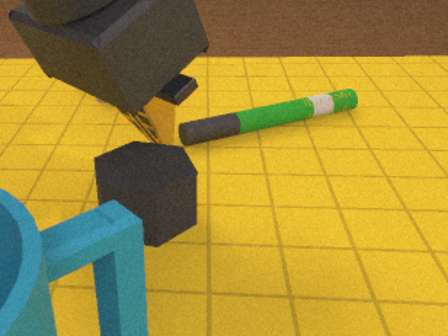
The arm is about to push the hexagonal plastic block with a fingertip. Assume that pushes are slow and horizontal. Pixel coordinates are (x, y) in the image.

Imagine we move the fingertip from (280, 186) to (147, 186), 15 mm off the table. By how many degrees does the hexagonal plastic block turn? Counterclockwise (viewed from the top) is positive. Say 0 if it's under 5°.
32
